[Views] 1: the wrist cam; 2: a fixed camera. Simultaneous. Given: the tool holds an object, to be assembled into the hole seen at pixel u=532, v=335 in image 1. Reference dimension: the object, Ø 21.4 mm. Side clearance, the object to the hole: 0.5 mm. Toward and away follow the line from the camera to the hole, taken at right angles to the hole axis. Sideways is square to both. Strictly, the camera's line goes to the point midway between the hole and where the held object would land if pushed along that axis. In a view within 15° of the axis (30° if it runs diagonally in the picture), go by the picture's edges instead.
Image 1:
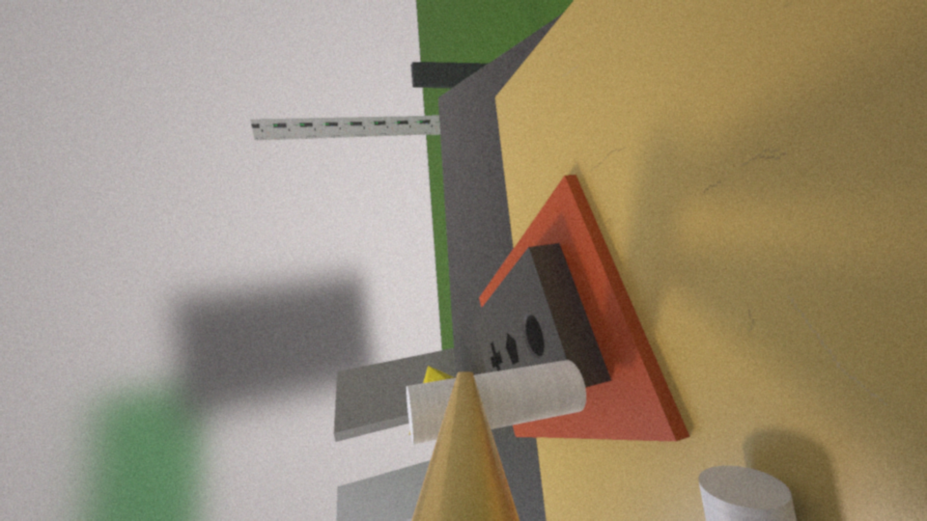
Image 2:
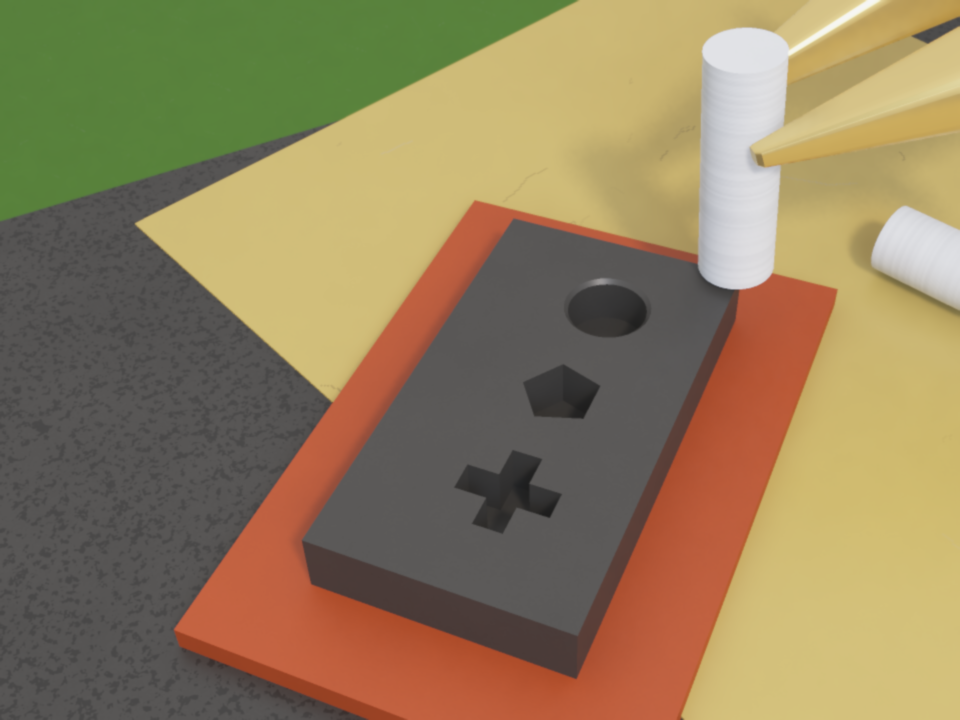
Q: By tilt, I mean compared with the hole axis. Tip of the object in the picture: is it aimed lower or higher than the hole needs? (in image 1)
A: lower
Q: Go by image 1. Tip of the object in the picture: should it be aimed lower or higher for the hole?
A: higher
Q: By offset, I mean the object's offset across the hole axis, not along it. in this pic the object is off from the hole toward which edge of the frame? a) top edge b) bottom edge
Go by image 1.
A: b
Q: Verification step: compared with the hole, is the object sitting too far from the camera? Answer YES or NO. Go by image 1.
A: NO
